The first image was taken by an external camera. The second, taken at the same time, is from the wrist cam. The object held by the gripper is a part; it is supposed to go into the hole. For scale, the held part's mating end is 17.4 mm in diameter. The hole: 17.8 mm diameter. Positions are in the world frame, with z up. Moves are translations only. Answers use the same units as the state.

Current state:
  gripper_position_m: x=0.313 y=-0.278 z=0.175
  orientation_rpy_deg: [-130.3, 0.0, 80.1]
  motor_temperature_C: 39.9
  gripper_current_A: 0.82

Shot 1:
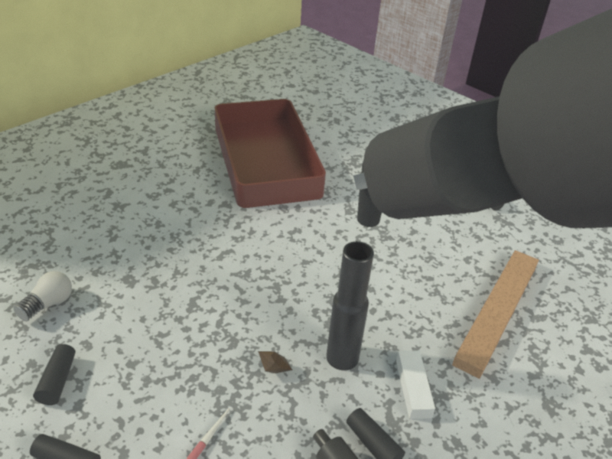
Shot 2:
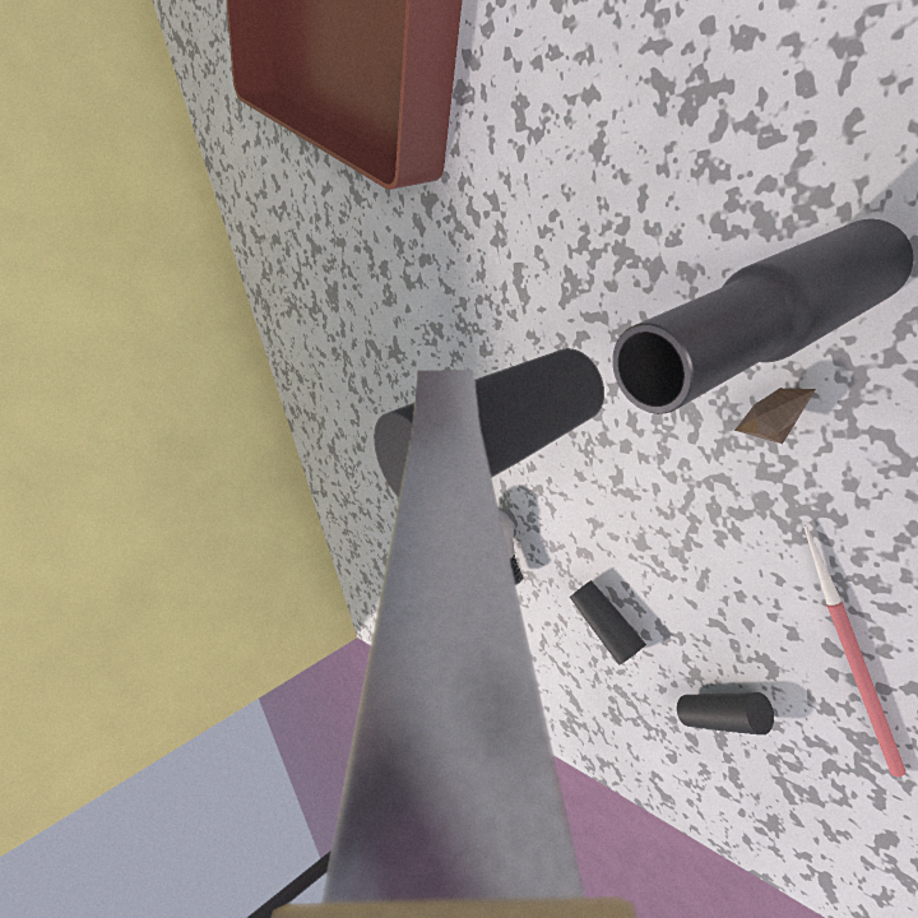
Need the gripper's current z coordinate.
0.175
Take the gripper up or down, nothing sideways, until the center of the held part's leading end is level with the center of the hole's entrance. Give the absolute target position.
x=0.313 y=-0.278 z=0.149
